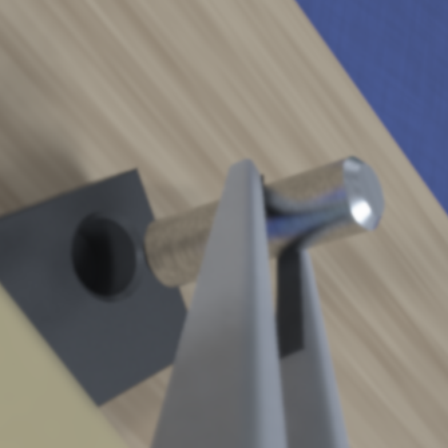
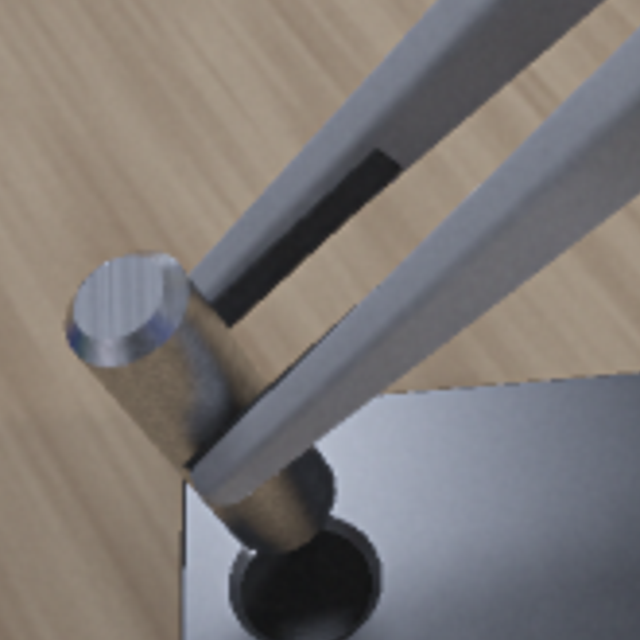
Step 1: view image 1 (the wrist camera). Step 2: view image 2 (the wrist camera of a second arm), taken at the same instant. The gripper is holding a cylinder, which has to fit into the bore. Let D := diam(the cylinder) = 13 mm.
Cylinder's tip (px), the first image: [159, 255]
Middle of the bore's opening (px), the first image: [109, 256]
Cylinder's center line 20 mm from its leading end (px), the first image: [249, 227]
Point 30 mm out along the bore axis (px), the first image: [215, 233]
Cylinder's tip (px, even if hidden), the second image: [287, 507]
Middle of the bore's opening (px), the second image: [305, 580]
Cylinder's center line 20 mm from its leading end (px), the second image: [217, 420]
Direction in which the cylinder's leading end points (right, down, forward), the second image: [0.30, 0.58, 0.76]
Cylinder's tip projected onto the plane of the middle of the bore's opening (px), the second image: [298, 565]
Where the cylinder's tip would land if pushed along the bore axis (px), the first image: [115, 264]

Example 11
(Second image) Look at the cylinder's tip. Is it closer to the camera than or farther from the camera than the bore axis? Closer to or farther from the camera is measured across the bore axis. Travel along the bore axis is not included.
Farther

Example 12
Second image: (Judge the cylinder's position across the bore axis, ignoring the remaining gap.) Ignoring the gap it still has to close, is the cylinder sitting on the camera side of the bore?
No

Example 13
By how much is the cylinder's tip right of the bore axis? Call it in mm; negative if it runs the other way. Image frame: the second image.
-1

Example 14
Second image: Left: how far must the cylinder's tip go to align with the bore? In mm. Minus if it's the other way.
-1

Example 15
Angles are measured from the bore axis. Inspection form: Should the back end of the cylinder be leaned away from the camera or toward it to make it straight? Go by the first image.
The back end should be leaned 15° toward the camera.

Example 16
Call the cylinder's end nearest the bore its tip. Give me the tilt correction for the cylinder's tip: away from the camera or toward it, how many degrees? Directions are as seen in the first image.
Away from the camera, 15°
